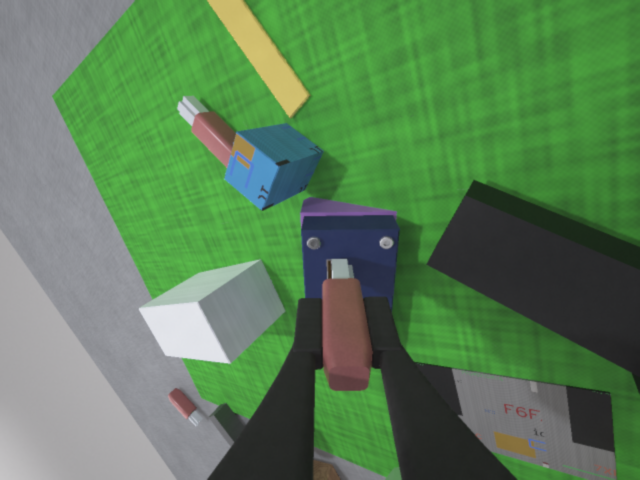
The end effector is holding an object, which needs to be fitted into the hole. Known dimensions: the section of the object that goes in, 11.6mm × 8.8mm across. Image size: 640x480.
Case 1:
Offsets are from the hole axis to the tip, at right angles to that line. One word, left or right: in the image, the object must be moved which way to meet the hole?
left
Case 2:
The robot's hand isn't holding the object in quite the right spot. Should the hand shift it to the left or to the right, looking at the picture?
It should shift it to the left.
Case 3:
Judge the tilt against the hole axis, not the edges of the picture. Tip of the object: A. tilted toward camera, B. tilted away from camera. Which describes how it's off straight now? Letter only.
A
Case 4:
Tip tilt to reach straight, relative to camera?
3° away from the camera.
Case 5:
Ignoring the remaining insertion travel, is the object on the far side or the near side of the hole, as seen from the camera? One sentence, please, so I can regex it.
It is on the near side.
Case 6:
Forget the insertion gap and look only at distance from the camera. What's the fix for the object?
Move it away from the camera.
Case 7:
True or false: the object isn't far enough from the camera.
True
